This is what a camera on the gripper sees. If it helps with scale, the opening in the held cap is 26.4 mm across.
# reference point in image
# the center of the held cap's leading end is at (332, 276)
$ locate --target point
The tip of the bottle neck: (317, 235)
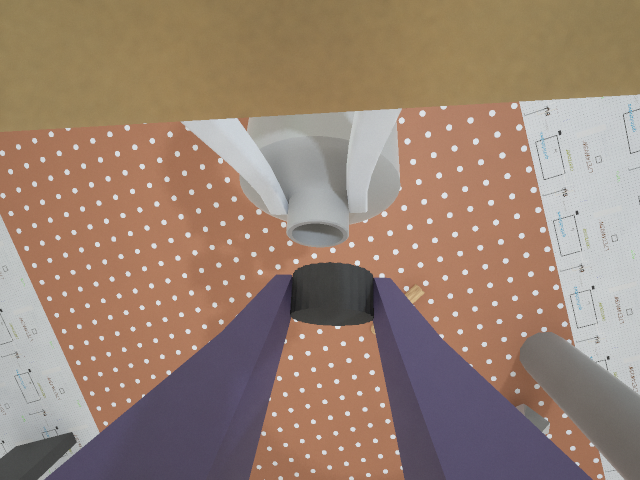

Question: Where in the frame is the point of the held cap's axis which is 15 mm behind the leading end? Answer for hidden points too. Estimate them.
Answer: (331, 314)

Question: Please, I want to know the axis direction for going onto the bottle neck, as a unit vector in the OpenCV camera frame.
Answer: [0.04, -0.91, 0.41]

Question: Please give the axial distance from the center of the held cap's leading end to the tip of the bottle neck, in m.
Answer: 0.018 m

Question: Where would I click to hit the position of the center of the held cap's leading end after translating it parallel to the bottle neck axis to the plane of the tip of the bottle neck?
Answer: (334, 235)

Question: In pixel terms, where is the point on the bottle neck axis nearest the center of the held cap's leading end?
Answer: (315, 276)
